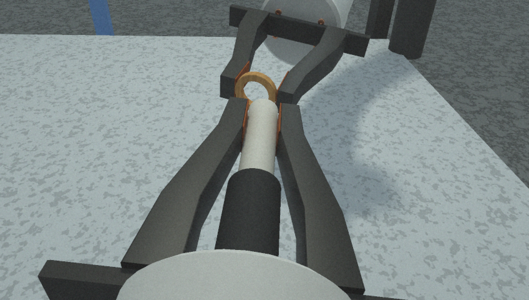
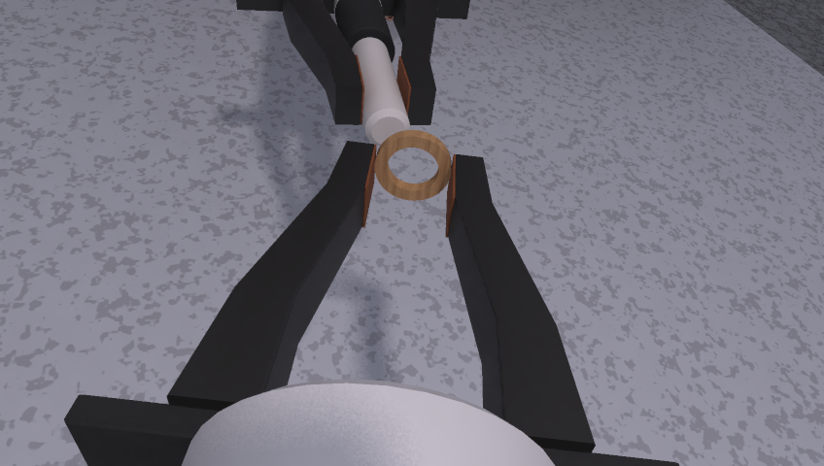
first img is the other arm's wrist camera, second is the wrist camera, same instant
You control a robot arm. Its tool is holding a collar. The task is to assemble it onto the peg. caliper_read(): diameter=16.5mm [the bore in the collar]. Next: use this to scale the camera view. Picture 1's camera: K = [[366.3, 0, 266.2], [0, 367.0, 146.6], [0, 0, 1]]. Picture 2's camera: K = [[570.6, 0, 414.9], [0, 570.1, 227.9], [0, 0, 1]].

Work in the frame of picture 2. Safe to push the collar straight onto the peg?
Not yet. Swing the collar's rear end 12° right and 7° to the far side, pivoting on its leading end. Shift the collar 5 mm left and 3 mm to the near side. Then guide it straight on.
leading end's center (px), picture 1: (254, 94)
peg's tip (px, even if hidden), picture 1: (263, 109)
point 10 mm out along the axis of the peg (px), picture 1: (264, 99)
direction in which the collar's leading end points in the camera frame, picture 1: [-0.30, 0.61, -0.74]
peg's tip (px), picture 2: (388, 131)
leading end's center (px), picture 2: (413, 162)
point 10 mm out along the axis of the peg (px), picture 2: (392, 148)
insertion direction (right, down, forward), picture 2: [-0.17, -0.68, 0.72]
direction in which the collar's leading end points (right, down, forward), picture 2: [0.06, -0.63, 0.77]
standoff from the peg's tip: 16 mm
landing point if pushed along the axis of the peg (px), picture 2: (405, 134)
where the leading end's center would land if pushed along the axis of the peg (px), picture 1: (252, 110)
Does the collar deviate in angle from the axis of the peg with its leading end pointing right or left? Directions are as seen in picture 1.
left
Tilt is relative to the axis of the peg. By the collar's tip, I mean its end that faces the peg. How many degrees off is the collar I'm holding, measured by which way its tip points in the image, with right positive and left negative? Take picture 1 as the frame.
-14°
